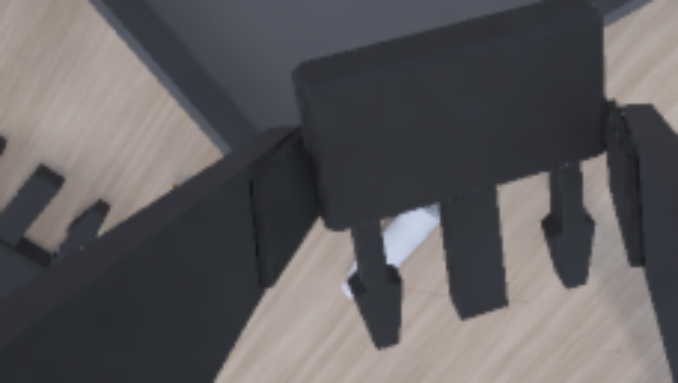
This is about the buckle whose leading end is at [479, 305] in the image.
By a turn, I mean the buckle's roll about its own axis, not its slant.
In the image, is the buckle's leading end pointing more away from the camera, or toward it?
Away

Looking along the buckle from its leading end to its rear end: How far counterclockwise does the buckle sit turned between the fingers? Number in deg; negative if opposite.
-20

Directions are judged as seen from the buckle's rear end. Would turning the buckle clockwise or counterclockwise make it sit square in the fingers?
Clockwise

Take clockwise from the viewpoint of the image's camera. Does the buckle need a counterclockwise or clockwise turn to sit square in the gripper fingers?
Clockwise
